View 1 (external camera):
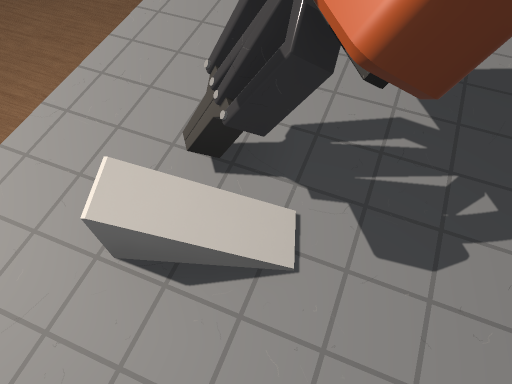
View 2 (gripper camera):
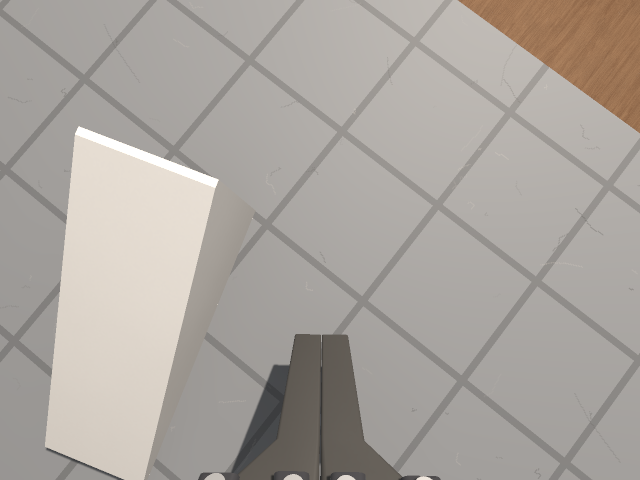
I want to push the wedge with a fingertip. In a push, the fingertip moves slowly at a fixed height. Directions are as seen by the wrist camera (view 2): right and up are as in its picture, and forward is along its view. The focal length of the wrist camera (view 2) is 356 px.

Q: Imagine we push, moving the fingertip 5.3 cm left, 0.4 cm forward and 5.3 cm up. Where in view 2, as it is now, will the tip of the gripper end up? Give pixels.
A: (155, 192)

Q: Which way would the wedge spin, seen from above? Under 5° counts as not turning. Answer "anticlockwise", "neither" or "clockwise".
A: anticlockwise
